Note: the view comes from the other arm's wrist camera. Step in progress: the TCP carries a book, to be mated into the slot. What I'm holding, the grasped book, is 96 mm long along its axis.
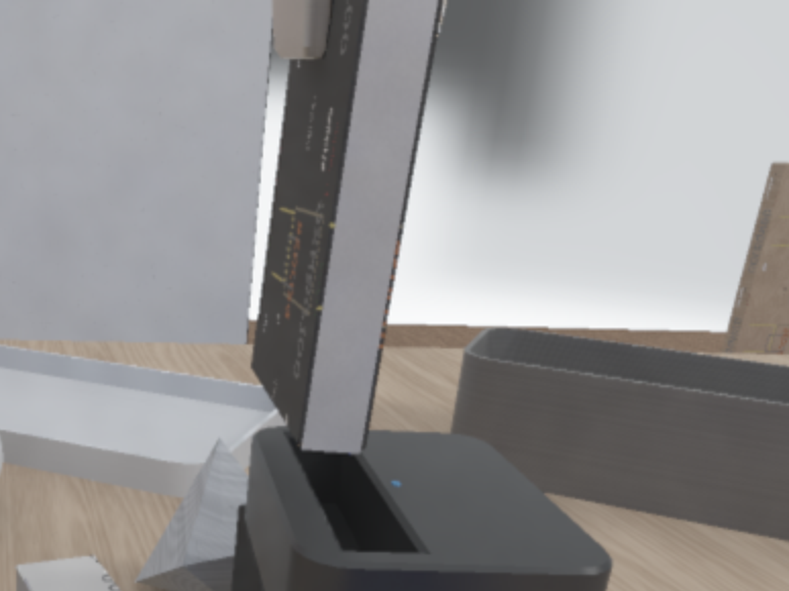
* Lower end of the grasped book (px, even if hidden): (299, 406)
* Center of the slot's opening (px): (345, 482)
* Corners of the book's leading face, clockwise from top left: (254, 372), (297, 376), (359, 452), (301, 448)
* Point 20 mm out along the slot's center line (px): (356, 393)
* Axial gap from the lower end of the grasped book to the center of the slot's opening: 11.7 mm
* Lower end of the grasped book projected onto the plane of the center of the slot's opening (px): (294, 455)
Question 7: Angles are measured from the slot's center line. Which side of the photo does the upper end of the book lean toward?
The right.
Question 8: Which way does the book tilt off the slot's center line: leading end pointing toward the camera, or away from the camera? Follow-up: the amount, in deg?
2° toward
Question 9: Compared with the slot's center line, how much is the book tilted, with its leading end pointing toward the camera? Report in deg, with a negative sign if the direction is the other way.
+2
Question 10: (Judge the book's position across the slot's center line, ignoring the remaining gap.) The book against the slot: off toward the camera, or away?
away
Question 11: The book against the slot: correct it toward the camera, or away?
toward the camera
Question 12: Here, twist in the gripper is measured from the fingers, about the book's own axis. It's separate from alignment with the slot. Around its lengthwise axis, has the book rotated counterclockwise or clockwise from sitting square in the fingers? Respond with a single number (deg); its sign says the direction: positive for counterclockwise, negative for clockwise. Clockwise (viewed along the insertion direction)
-18
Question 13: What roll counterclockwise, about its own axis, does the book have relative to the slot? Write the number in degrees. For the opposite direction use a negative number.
+1
